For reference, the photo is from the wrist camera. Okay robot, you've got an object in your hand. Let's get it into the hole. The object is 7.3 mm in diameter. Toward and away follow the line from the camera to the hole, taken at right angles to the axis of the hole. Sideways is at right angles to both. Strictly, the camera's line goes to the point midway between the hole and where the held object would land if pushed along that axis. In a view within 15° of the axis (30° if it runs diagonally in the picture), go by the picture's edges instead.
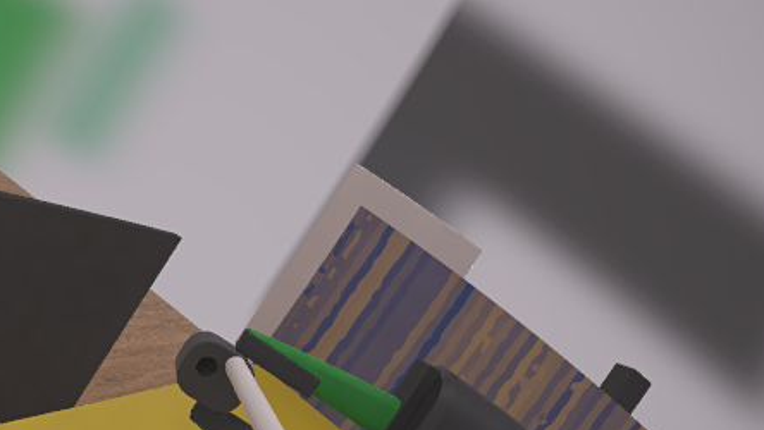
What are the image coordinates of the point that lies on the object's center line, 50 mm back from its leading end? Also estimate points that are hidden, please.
(266, 426)

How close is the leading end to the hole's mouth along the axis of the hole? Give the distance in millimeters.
Hard to tell from nearly end-on: probably 0 to 12 mm. A side view would settle it.

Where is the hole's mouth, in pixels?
(207, 367)

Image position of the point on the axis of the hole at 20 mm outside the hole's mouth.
(212, 382)

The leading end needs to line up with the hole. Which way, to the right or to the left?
Left

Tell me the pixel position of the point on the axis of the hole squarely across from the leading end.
(207, 368)

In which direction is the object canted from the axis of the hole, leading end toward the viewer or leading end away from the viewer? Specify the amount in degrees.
Toward, 6.2 deg

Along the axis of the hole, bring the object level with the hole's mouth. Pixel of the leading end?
(234, 365)

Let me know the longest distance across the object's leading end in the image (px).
21 px

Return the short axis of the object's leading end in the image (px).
19 px

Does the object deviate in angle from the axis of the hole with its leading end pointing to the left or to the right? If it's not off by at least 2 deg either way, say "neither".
neither

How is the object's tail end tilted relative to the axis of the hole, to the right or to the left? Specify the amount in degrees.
Right, 0.7 deg

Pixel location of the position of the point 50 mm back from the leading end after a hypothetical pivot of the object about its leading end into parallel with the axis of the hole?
(257, 410)

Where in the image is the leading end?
(235, 366)

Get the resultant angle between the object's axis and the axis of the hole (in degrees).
6.2 deg
